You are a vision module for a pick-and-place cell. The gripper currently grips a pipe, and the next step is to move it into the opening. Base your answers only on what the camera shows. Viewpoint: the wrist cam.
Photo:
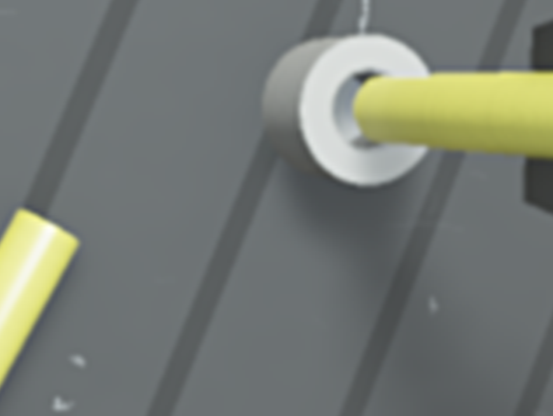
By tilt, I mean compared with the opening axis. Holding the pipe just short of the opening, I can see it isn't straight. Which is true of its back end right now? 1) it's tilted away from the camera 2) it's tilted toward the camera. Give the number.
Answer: 2
